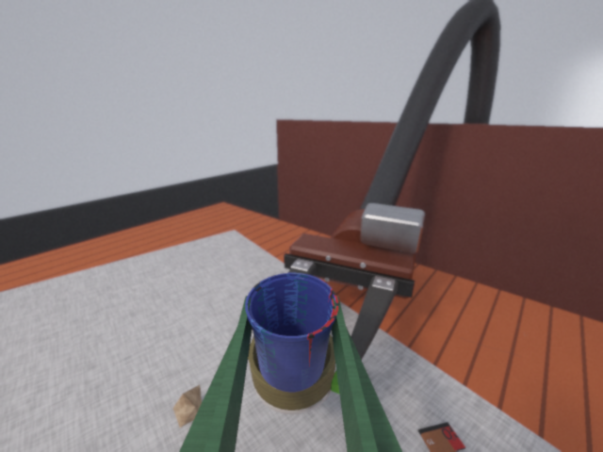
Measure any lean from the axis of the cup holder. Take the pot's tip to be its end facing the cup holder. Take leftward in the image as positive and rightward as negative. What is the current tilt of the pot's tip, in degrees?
3.1°
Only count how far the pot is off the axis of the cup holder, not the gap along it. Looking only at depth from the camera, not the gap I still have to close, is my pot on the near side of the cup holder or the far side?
It's on the near side.
